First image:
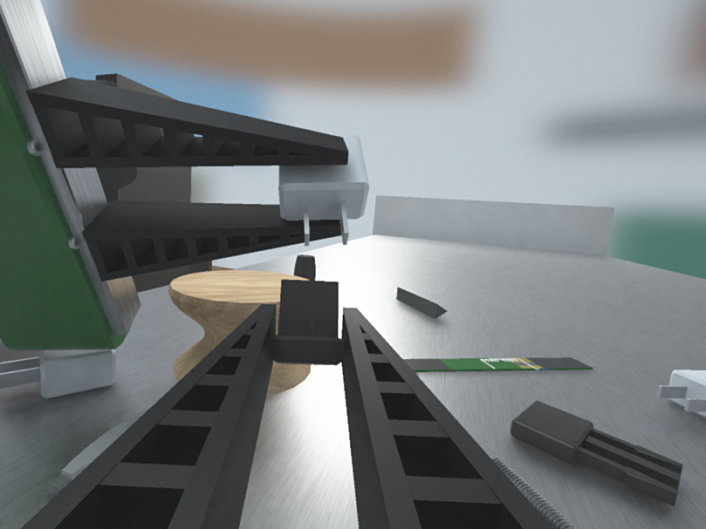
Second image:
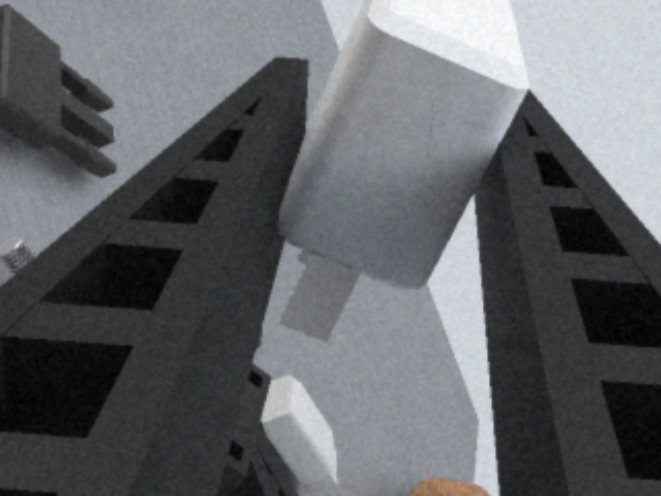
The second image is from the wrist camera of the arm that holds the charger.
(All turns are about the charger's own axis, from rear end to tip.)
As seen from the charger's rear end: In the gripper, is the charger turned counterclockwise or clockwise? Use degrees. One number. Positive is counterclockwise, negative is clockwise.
-1
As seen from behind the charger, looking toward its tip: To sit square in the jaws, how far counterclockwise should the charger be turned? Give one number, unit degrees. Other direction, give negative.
1
